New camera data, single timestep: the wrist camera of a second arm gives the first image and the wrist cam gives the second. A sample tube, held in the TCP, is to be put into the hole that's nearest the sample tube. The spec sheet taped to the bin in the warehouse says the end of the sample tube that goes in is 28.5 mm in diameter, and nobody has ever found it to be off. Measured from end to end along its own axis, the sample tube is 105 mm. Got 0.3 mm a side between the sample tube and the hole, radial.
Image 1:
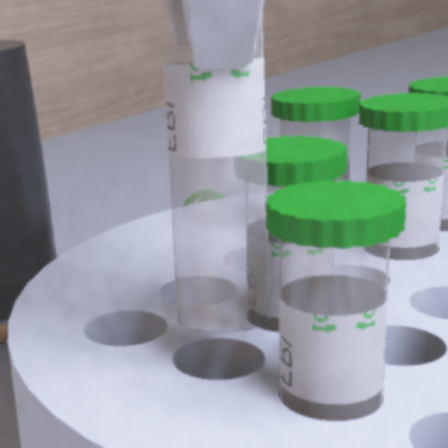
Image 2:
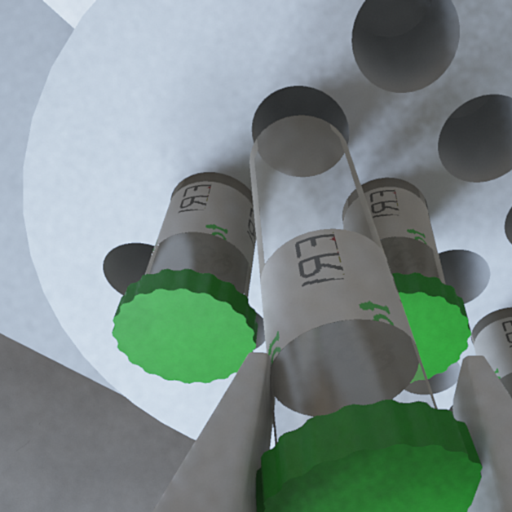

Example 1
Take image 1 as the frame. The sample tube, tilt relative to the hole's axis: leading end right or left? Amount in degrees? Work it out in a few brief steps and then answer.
Leading end at (223, 320)
50 mm back along its center line: (217, 158)
If it were straight, that would be at (219, 163)
The difference has a component of 1.8 px left
At about 3.45 px/mm, that's 1.8 / 3.45 = 0.5 mm
Its back end leans asin(0.5 / 50) = 1° that way, so its leading end points right
=> 1° right

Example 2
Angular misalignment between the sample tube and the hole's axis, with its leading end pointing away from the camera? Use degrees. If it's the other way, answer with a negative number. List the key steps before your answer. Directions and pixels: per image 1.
If it were straight, the sample tube would be seen about 65° from end-on
It's seen about 73° from end-on
Its back end leans 73 - 65 = 8° away from the camera, so its leading end points toward the camera
=> -8

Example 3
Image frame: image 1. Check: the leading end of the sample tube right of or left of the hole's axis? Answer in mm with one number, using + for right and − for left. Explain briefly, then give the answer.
Leading end at (223, 320), hole at (218, 358)
Gap along the axis ≈ 12.9 mm
Pushed straight in, it lands at (224, 357)
Its miss has a component of 6.1 px right
Scale that way ≈ 3.2 px/mm
Offset = 6.1 / 3.2 = 1.9 mm
=> 1.9
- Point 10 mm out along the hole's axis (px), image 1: (217, 329)
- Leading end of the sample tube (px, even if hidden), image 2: (300, 161)
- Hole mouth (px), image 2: (300, 134)
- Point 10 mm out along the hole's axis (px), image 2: (299, 150)
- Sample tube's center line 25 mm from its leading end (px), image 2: (310, 211)
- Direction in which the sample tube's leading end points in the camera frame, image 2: [-0.18, -0.70, 0.69]
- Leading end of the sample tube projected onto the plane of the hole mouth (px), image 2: (301, 140)
